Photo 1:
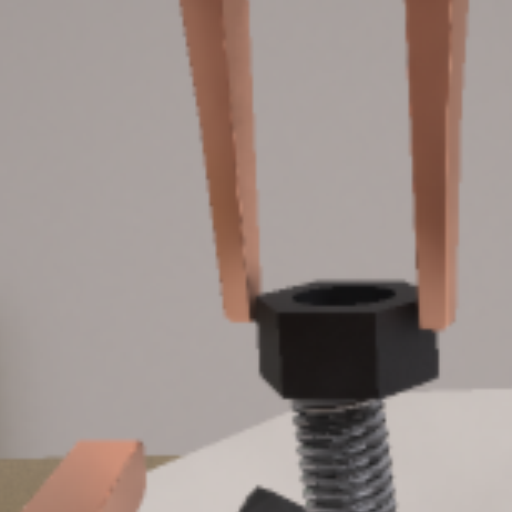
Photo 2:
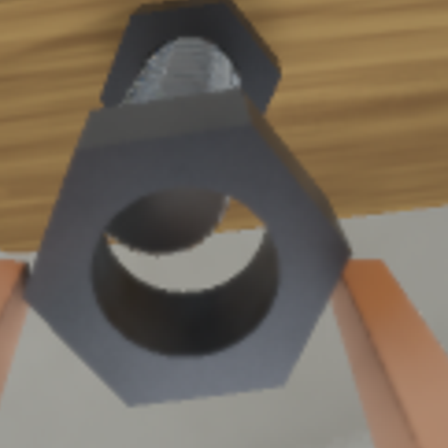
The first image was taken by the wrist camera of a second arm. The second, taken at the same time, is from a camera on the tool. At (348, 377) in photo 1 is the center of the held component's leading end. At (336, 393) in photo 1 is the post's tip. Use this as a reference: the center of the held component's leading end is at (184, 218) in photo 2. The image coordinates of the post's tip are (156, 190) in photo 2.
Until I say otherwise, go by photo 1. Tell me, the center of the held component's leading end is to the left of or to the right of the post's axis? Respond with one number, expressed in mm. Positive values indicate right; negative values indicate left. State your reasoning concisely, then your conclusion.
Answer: Leading end at (348, 377), post at (336, 393)
Gap along the axis ≈ 3.9 mm
Pushed straight on, it lands at (350, 396)
Its miss has a component of 13.8 px right
Scale that way ≈ 4.88 px/mm
Offset = 13.8 / 4.88 = 2.8 mm
Answer: 2.8

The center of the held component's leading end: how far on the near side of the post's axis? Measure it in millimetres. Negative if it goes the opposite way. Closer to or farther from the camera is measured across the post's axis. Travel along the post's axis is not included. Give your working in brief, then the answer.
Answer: Photo 1: leading end at (348, 377), post at (336, 393)
Photo 2: leading end at (184, 218), post at (156, 190)
Let g be the gap along the axis, d the offset away from photo 1's camera, and s the offset to the right in photo 1
s ≈ 2.8 mm
In photo 1 it looks 2.8 mm out along the axis: 0.97 g + 0.25 d = 2.8
In photo 2 it looks 2.3 mm out along the axis: 0.36 g - 0.72 d - 0.6 s = 2.3
Solving: g = 3.8 mm, d = -3.6 mm
Answer: 3.6

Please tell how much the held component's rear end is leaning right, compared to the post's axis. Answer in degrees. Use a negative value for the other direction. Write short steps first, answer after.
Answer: Leading end at (348, 377)
10 mm back along its center line: (345, 329)
If it were straight, that would be at (341, 329)
The difference has a component of 3.8 px right
At about 4.99 px/mm, that's 3.8 / 4.99 = 0.8 mm
Its rear end leans asin(0.8 / 10) = 5° that way, so its leading end points left
Answer: 5
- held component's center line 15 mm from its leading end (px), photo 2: (185, 268)
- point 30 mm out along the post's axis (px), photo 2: (123, 294)
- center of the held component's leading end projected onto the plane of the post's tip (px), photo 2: (187, 208)

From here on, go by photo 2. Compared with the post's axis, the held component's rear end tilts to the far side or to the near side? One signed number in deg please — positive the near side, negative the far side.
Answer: 1
